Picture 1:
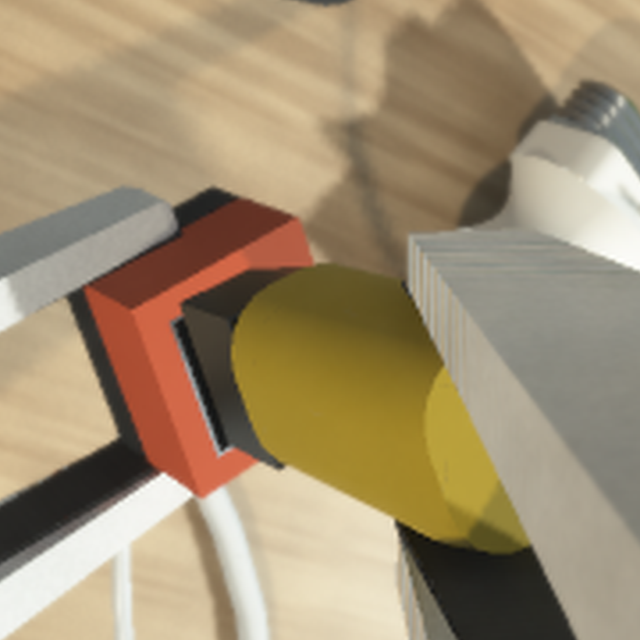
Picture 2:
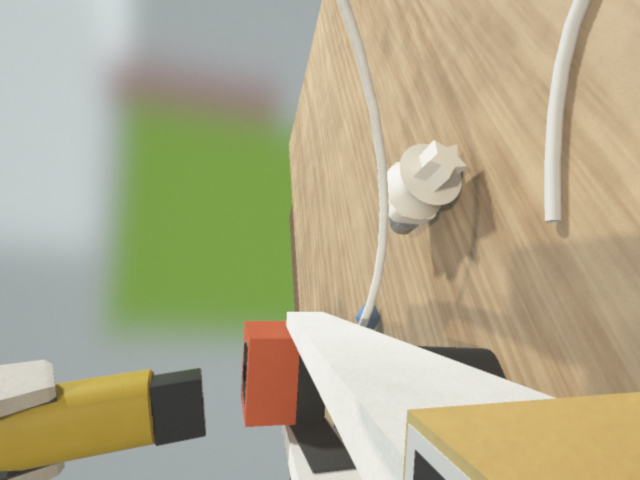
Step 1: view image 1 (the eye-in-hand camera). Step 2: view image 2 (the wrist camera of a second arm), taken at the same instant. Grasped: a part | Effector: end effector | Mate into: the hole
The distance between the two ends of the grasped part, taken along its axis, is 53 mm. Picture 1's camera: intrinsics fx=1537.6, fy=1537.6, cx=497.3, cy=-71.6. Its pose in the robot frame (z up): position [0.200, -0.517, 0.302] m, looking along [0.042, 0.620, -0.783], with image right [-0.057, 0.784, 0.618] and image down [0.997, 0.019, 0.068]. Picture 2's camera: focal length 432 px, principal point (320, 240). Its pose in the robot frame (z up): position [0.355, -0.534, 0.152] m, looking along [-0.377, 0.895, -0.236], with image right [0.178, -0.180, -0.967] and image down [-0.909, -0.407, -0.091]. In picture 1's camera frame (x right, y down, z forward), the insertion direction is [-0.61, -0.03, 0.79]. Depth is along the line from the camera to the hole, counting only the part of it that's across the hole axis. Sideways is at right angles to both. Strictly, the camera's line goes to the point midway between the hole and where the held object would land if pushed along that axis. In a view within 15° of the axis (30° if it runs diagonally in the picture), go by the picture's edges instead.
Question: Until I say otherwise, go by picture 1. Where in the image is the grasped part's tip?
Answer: (261, 343)
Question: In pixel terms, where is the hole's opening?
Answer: (251, 355)
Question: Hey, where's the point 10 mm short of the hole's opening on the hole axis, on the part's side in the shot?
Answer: (292, 376)
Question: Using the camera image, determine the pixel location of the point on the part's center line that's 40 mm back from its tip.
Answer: (438, 407)
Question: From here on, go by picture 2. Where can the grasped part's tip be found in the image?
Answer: (203, 396)
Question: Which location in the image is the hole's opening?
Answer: (244, 369)
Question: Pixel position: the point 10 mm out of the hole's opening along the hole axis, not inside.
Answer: (212, 370)
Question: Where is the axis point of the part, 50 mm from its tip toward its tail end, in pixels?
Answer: (13, 429)
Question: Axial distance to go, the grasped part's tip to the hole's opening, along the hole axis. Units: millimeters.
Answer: 12 mm
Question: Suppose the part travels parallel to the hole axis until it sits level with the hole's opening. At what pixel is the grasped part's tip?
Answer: (244, 395)
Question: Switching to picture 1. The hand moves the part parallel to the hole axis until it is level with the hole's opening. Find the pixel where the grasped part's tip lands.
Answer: (211, 318)
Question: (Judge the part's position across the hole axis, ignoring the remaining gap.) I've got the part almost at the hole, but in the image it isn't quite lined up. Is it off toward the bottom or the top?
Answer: top
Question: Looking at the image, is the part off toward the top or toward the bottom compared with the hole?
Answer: It's off toward the top of the image.
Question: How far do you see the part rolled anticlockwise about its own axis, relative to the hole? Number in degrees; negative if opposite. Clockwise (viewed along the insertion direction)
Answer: -3
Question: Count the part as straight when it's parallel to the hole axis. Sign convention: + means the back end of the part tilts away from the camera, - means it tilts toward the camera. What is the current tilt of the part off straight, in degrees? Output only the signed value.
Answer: -7
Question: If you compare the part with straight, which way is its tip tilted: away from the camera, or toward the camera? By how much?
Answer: Away from the camera, 7 degrees
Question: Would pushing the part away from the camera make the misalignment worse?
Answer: No
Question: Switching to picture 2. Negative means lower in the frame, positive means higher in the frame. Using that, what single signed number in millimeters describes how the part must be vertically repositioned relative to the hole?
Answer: +8 mm
